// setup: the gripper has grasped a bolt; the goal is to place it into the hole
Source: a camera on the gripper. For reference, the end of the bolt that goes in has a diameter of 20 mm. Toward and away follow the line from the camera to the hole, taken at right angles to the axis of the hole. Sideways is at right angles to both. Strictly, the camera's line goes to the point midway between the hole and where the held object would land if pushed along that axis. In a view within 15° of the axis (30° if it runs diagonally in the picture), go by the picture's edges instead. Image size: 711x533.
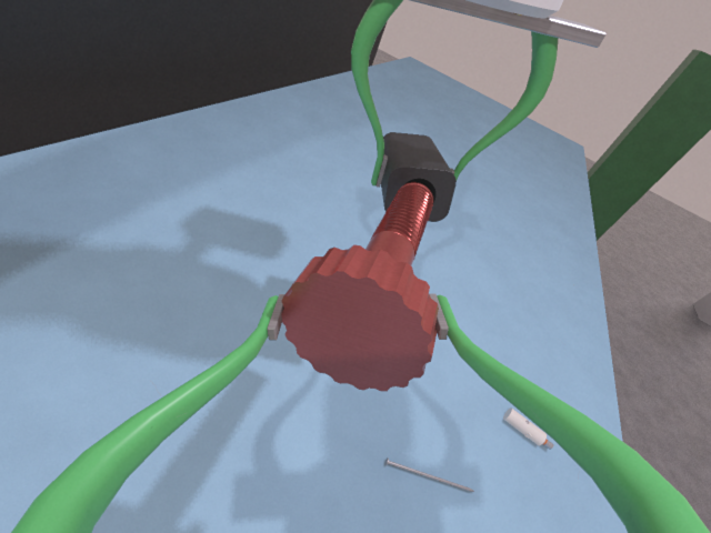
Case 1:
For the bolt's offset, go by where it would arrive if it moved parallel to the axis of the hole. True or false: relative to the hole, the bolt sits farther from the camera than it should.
False

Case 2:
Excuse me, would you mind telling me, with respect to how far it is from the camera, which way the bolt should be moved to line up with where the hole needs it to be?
Farther from the camera

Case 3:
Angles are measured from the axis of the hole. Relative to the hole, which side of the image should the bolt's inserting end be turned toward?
Left

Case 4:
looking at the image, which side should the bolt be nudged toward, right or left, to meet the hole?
right

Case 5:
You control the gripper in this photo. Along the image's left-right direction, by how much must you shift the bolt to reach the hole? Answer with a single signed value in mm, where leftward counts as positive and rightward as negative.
-2.0 mm

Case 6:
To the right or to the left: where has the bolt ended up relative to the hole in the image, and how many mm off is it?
To the left, 2.0 mm
